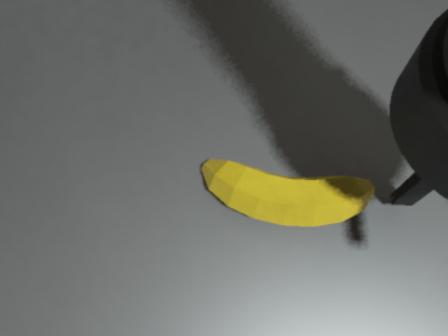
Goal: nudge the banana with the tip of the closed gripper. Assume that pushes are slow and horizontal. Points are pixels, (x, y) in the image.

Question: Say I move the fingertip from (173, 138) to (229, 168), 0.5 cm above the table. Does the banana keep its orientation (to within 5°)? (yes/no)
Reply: yes
